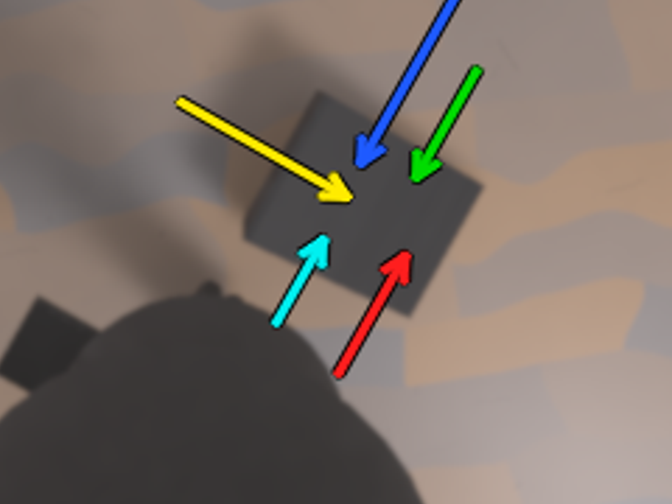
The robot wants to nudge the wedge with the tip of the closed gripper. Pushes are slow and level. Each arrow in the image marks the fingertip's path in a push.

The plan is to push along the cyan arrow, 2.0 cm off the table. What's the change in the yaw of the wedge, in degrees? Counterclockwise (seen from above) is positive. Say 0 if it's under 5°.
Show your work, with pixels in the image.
The push goes from (276, 323) to (323, 240).
In the image, it goes mostly up.
The center of mass is at (342, 194). Projected to the push's height, it's at (345, 198).
The push's line passes through the center of mass.
Pushing up, through the center of mass, slides it with almost no turn.
Answer: 0
